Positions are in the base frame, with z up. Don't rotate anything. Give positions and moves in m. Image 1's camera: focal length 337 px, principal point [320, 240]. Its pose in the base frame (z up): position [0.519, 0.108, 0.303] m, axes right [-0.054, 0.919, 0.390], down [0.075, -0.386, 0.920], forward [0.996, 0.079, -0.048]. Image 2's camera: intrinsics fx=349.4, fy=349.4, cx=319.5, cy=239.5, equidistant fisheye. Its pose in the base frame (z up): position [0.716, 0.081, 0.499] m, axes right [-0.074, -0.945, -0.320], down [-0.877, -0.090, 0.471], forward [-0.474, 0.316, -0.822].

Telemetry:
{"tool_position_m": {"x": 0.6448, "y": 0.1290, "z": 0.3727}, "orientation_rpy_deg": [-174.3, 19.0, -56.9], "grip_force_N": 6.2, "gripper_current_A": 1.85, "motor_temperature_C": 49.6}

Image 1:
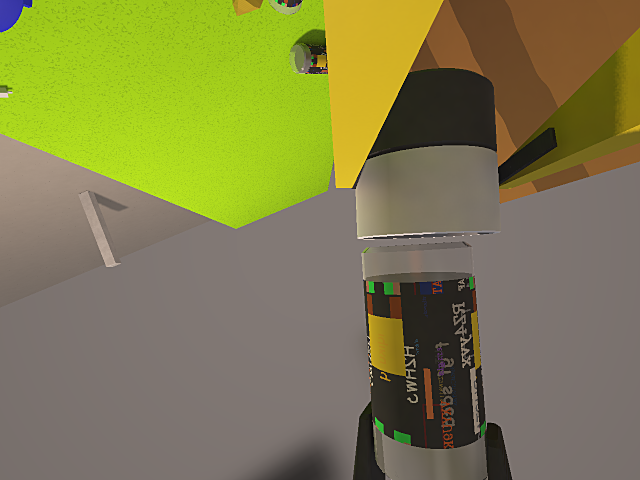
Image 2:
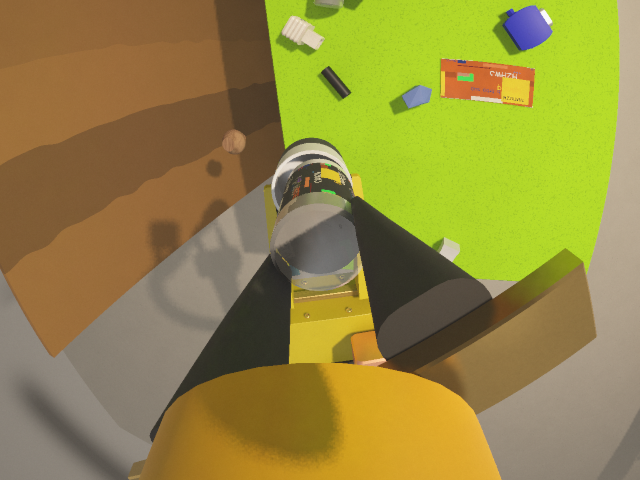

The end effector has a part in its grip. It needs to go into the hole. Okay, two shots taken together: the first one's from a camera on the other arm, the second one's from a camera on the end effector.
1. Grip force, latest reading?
6.2 N

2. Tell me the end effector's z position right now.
0.3727

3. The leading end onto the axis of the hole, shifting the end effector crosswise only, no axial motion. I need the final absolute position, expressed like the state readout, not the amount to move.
{"x": 0.6438, "y": 0.1326, "z": 0.3741}

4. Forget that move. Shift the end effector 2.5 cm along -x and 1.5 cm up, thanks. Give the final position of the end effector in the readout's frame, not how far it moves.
{"x": 0.6198, "y": 0.1290, "z": 0.3877}
